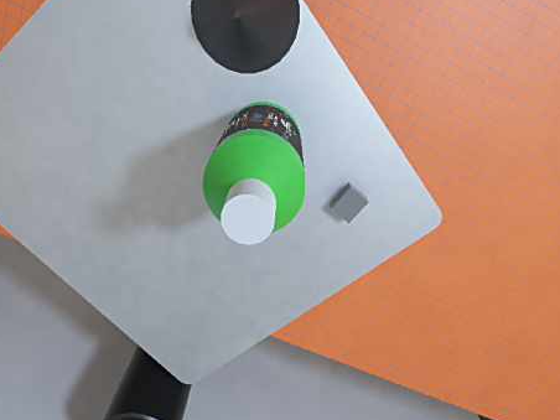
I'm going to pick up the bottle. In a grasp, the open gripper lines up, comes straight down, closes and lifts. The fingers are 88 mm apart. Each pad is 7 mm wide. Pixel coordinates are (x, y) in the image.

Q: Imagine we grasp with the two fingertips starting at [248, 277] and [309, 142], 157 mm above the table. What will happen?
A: A finger catches its edge, and pushes it aside.
